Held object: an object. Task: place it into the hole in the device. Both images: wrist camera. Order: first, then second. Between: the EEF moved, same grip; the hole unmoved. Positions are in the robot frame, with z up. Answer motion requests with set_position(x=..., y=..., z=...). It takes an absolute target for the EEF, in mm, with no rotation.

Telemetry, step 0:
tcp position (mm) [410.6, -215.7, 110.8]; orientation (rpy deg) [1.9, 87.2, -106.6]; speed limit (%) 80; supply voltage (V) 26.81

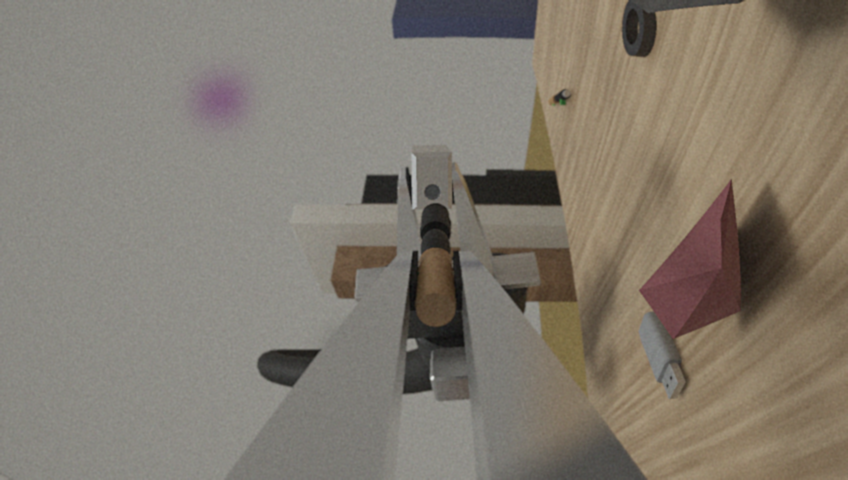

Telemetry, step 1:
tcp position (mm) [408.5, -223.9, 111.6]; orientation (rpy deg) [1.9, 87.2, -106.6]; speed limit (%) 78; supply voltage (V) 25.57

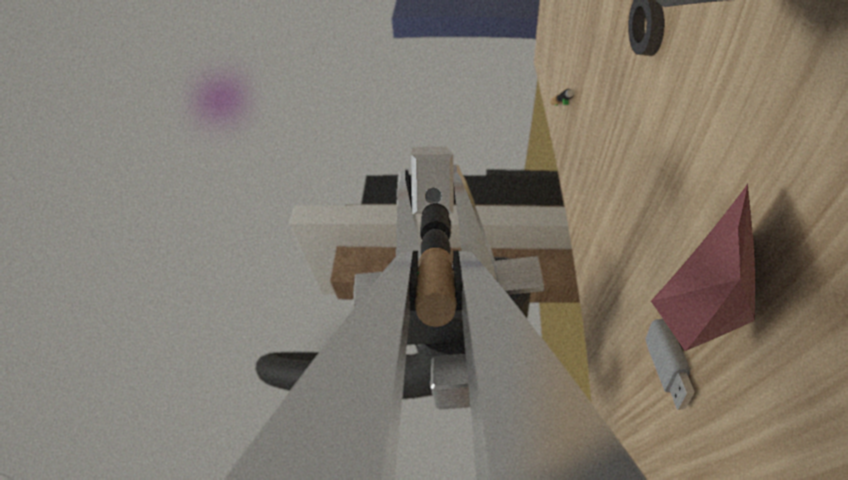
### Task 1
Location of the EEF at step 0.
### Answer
[410.6, -215.7, 110.8]
